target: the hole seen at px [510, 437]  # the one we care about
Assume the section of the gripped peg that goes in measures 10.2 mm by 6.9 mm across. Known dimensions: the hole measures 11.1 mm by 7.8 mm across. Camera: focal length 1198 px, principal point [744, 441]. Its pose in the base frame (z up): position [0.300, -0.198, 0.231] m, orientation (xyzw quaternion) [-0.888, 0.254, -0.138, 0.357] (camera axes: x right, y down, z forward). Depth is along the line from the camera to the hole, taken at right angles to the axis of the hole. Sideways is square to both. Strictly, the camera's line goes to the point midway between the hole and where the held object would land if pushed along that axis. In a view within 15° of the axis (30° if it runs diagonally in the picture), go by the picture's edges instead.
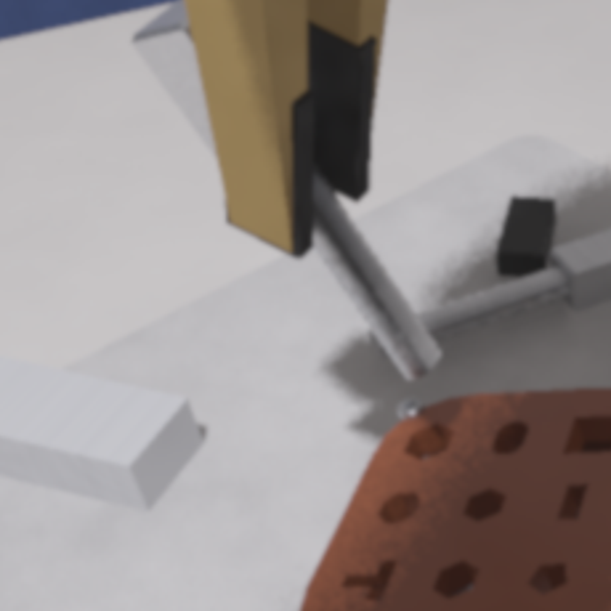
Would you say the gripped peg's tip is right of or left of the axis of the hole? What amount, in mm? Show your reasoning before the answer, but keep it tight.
Tip at [423, 364], hole at [510, 437]
Gap along the axis ≈ 23.3 mm
Pushed straight in, it lands at [459, 439]
Its miss has a component of 47.0 px left
Scale that way ≈ 4.39 px/mm
Offset = 47.0 / 4.39 = 10.7 mm
Answer: 10.7 mm left

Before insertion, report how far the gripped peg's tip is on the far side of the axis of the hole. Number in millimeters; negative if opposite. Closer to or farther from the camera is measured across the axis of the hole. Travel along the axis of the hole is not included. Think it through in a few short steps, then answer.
Tip at [423, 364], hole at [510, 437]
Gap along the axis ≈ 23.3 mm
Pushed straight in, it lands at [459, 439]
Its miss has a component of 18.5 px farther from the camera
Scale that way ≈ 2.67 px/mm
Offset = 18.5 / 2.67 = 6.9 mm
Answer: 6.9

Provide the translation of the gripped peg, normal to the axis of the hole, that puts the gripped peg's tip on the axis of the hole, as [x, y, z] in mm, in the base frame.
[9.3, -8.2, 3.2]

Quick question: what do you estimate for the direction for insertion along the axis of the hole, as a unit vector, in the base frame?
[0.19, -0.16, -0.97]

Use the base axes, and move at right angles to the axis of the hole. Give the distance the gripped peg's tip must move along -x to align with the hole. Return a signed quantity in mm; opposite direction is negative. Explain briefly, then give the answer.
Move right ≈ 10.7 mm, along [0.97, -0.13, 0.21]
Move farther from the camera ≈ -6.9 mm, along [0.16, 0.98, -0.13]
x: 10.7 × 0.97 + -6.9 × 0.16 = 9.3 mm
Answer: -9.3

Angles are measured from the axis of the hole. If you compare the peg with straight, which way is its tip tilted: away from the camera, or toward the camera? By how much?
Toward the camera, 5 degrees

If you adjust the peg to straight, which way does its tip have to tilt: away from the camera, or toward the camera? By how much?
Away from the camera, 5 degrees

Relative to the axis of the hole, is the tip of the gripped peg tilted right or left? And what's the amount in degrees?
8° right

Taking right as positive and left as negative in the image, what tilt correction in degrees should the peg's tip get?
-8°

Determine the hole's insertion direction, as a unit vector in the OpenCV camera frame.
[0.18, 0.72, 0.67]

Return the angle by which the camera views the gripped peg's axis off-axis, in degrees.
62

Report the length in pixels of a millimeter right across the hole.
4.4

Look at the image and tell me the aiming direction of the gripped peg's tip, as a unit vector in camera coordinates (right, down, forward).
[0.34, 0.70, 0.63]
